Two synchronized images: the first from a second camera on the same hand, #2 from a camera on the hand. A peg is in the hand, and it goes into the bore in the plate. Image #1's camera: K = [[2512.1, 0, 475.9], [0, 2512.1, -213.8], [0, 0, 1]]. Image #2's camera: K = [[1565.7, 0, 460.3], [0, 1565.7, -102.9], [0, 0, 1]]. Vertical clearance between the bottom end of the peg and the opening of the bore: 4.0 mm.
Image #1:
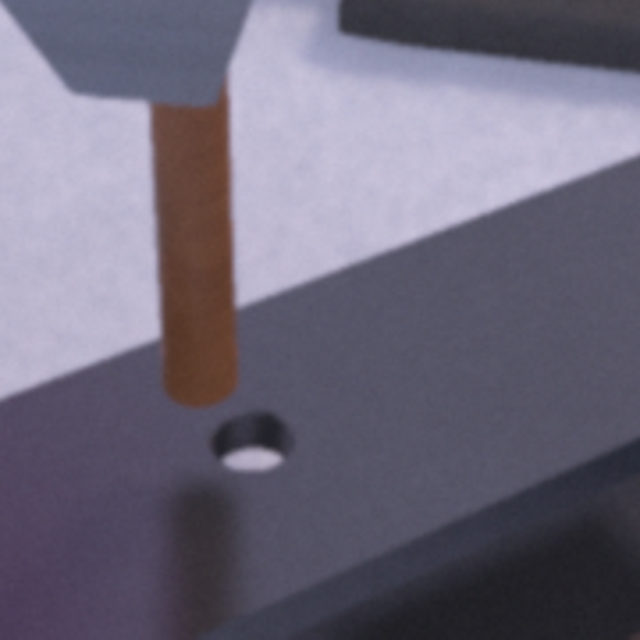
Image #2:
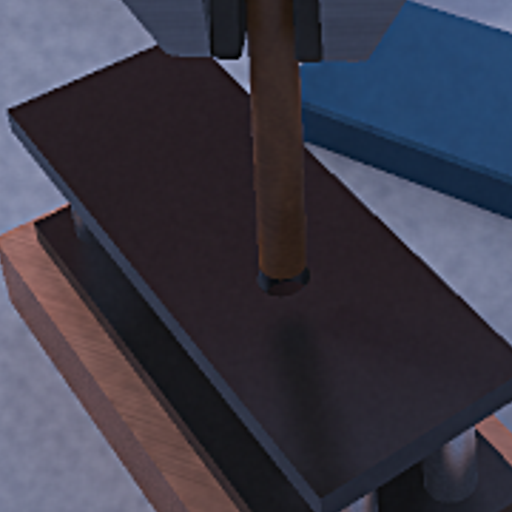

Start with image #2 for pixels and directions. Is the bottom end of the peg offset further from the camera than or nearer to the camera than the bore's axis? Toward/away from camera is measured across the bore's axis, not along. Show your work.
Image #2: lower end at [283, 267], bore at [284, 277]
Image #1: lower end at [200, 388], bore at [251, 439]
Let g be the gap along the axis, d the offset away from image #2's camera, and s the offset to the right in image #2
s ≈ 0.0 mm
In image #2 it looks 0.9 mm out along the axis: 0.71 g + 0.71 d = 0.9
In image #1 it looks -2.8 mm across the axis (right is positive): 1.0 d + 0.04 s = -2.8
Solving: g = 4.1 mm, d = -2.8 mm
So: nearer

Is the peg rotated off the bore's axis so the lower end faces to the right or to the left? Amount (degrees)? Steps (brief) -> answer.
Lower end at [283, 267]
20 mm back along its center line: [275, 93]
If it were straight, that would be at [260, 93]
The difference has a component of 14.9 px to the right
At about 12.13 px/mm, that's 14.9 / 12.13 = 1.2 mm
Its upper end leans asin(1.2 / 20) = 3° that way, so its lower end points to the left
So: 3° left

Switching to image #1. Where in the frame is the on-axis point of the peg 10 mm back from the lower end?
[195, 253]

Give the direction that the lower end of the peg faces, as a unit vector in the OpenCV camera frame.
[-0.03, 0.85, 0.53]

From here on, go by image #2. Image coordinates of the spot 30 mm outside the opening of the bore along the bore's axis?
[250, 15]

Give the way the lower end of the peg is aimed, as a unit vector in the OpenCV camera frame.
[-0.03, 0.85, 0.53]

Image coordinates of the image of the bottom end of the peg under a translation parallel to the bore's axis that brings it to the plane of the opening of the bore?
[287, 299]

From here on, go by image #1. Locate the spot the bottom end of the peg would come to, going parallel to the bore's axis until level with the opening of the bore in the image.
[201, 442]

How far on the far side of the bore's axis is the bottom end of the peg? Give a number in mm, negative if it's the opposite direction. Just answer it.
-0.1

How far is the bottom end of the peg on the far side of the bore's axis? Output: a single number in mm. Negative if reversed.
-0.1
